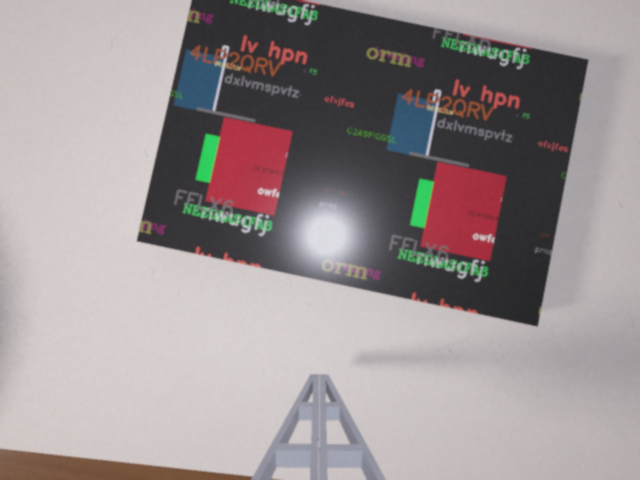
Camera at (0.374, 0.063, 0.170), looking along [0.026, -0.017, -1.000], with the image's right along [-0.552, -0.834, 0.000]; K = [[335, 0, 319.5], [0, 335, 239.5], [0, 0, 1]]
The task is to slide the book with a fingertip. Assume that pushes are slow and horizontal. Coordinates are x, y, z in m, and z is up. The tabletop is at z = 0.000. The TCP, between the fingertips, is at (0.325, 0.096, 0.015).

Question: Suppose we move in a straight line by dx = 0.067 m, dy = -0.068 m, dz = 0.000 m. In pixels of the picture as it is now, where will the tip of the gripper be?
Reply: (360, 176)

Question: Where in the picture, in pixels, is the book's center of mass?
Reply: (361, 156)

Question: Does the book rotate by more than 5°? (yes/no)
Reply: no

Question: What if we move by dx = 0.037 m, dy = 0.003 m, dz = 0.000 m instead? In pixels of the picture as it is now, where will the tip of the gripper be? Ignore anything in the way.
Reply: (269, 314)

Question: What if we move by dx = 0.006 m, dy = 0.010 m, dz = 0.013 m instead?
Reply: (290, 392)
